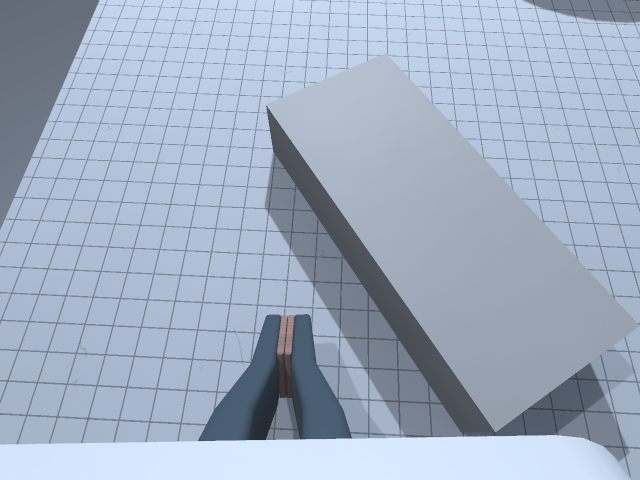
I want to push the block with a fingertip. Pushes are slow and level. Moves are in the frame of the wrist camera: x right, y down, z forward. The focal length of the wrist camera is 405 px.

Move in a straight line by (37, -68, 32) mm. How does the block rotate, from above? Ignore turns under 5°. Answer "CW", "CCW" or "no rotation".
CW
